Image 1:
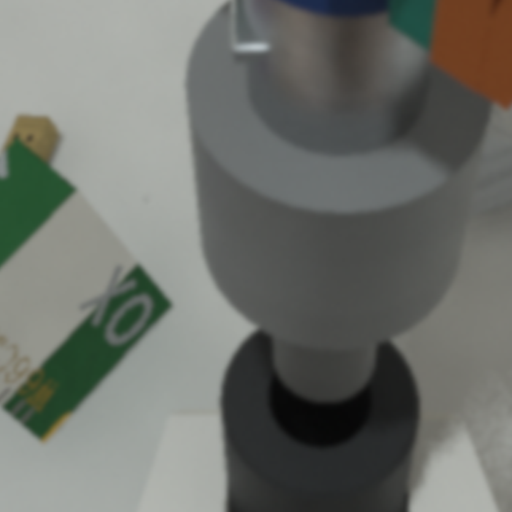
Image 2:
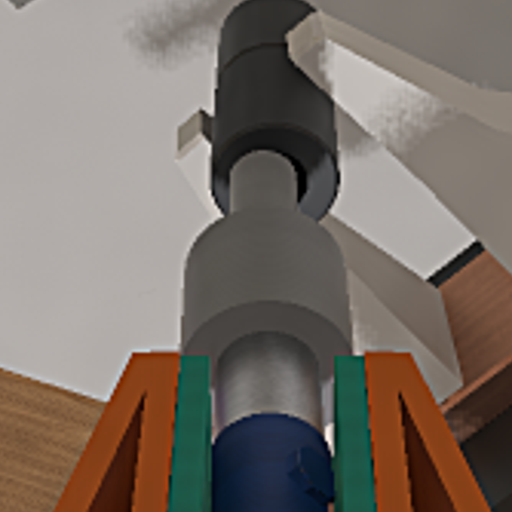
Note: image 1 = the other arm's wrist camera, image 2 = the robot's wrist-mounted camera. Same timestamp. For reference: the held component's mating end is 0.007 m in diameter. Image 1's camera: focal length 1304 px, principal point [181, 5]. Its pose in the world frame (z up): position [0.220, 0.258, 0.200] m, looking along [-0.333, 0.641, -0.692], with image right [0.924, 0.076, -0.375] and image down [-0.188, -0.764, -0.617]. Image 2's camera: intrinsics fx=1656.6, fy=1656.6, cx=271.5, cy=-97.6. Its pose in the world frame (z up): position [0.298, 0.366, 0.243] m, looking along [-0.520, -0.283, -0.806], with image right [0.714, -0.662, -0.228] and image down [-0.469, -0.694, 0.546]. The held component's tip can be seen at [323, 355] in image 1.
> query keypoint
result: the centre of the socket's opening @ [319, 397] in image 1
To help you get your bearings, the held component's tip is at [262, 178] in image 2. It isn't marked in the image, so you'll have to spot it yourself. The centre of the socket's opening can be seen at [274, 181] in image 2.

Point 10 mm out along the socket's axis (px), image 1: [323, 329]
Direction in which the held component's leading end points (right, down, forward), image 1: [0.06, 0.64, 0.77]
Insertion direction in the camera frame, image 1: [0.06, 0.66, 0.75]
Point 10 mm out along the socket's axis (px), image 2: [274, 232]
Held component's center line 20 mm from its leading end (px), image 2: [265, 292]
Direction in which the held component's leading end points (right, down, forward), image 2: [-0.02, -0.37, 0.93]
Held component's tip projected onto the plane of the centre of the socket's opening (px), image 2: [263, 167]
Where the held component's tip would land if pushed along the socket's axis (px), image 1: [322, 369]

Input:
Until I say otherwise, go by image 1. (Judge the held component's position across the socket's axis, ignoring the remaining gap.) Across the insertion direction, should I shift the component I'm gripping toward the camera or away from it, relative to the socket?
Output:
I should shift it toward the camera.

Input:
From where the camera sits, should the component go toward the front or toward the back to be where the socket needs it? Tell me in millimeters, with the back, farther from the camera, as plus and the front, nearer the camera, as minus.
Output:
-2.1 mm

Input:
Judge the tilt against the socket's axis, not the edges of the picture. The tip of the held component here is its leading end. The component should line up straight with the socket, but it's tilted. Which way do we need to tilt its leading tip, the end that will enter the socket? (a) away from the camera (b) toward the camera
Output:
b

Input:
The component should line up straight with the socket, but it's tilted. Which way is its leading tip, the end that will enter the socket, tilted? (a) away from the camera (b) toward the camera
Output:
a

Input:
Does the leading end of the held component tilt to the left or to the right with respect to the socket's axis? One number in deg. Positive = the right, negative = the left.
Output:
0

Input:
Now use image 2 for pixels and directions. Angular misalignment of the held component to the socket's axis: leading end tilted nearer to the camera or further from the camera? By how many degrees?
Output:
1° nearer

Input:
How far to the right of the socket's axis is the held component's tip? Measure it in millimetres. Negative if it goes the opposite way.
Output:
-1.2

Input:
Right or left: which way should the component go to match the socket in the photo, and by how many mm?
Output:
Right, 1.2 mm
